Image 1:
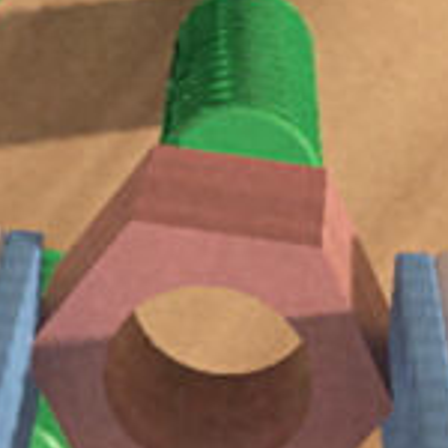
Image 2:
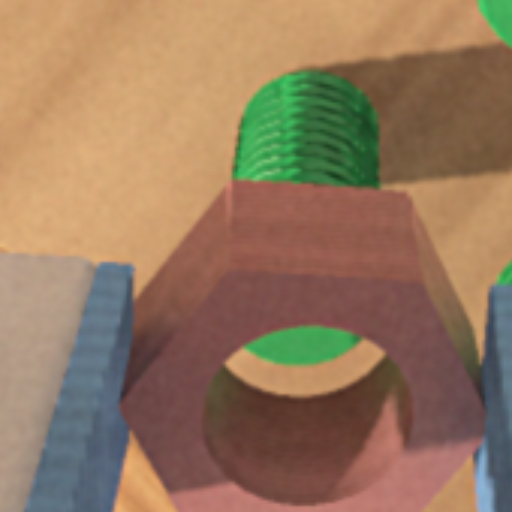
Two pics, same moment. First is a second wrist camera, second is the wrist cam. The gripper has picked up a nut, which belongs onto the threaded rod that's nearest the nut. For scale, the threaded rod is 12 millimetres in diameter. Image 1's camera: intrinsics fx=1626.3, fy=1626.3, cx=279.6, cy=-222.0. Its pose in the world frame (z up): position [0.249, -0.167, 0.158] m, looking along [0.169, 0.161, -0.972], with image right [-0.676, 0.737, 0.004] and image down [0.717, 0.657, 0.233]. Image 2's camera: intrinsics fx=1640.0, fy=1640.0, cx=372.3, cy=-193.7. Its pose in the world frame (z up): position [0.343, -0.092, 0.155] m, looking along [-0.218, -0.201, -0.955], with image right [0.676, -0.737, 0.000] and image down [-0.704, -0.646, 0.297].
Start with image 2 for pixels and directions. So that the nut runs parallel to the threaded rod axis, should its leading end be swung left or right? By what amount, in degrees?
4° right
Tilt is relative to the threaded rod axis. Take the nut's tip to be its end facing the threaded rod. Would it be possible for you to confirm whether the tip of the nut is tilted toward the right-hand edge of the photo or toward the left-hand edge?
It is tilted toward the left-hand edge.
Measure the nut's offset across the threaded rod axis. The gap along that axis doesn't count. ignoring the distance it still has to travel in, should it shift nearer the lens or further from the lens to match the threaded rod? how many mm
further from the lens, 3.6 mm
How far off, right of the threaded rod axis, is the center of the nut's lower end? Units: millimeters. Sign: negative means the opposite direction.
0.5
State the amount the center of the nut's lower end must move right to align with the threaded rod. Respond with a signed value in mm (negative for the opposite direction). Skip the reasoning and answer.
-0.5
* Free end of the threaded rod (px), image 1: [237, 187]
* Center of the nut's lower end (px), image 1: [224, 288]
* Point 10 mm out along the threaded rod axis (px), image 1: [234, 263]
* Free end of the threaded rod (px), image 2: [296, 298]
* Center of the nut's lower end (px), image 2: [303, 314]
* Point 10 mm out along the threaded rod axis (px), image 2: [289, 390]
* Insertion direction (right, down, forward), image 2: [0.00, -0.30, 0.95]
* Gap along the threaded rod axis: 7.0 mm
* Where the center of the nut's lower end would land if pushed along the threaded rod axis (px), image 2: [307, 253]
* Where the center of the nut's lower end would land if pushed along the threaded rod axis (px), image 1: [227, 234]
